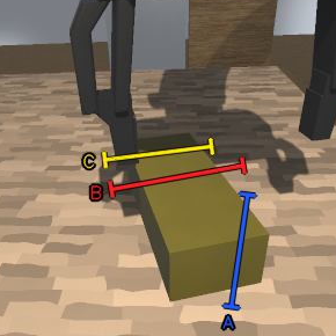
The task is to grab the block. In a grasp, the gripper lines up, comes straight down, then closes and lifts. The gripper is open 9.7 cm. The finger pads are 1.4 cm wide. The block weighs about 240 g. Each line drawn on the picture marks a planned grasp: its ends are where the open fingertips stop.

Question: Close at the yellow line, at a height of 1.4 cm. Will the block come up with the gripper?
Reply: No
